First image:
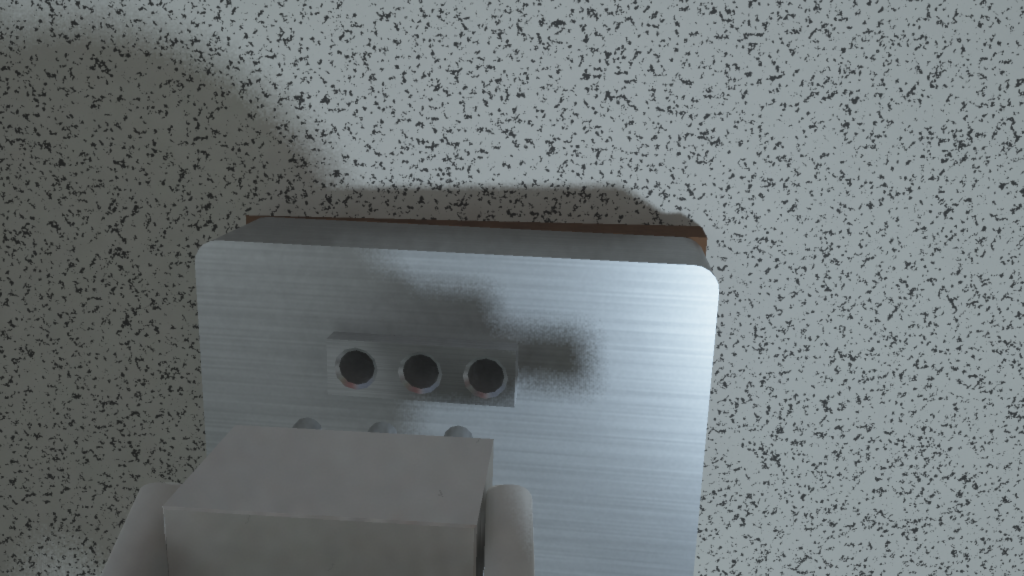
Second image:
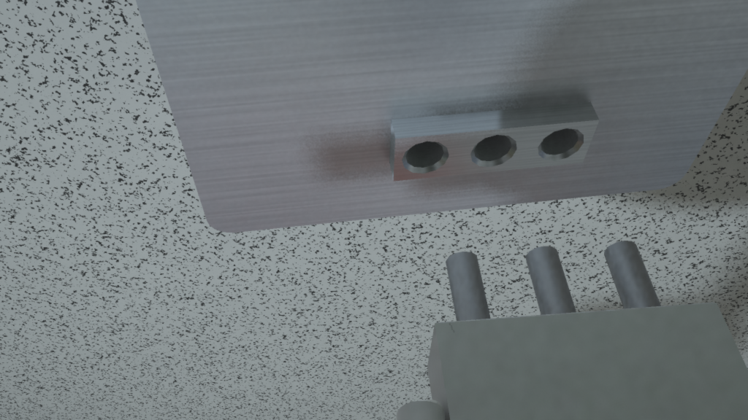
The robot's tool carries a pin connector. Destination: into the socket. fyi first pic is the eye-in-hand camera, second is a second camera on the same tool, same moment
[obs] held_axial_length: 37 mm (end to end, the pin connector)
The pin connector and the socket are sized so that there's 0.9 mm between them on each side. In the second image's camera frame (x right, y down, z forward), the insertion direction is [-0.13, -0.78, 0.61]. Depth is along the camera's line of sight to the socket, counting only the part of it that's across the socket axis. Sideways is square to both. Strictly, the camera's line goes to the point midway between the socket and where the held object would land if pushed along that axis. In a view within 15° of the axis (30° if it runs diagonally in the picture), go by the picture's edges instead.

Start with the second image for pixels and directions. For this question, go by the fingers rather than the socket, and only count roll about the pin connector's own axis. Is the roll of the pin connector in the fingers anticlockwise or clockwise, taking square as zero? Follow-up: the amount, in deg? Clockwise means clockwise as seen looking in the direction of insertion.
1° clockwise
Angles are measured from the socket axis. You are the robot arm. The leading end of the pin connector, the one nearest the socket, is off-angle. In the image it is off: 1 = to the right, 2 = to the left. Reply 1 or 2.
1
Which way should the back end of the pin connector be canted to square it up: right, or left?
It should be canted right.
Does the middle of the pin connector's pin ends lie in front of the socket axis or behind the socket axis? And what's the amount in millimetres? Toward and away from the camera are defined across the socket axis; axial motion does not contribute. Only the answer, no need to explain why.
1.5 mm in front
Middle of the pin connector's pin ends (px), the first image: (382, 435)
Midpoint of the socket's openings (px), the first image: (420, 373)
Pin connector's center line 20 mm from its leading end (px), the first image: (353, 495)
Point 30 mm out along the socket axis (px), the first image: (378, 441)
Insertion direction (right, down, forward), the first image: [0.12, -0.25, 0.96]
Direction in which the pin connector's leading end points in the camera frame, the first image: [0.07, -0.25, 0.97]
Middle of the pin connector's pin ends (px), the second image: (541, 255)
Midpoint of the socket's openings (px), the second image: (493, 151)
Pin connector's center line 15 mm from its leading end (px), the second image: (568, 347)
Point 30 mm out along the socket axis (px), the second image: (544, 301)
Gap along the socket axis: 23.3 mm
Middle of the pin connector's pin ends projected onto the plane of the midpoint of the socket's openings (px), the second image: (501, 142)
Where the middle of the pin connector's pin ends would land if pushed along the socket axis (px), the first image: (414, 383)
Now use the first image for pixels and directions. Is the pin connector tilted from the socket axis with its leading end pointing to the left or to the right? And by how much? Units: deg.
2° left
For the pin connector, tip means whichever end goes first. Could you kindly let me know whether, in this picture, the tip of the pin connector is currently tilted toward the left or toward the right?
The tip is tilted toward the left.
